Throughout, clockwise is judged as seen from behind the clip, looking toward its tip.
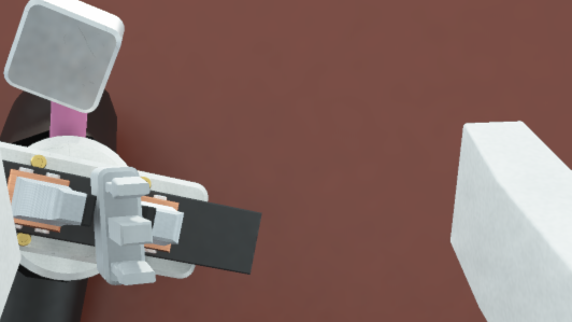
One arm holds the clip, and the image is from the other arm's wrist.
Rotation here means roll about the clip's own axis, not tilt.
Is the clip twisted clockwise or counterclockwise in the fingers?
clockwise
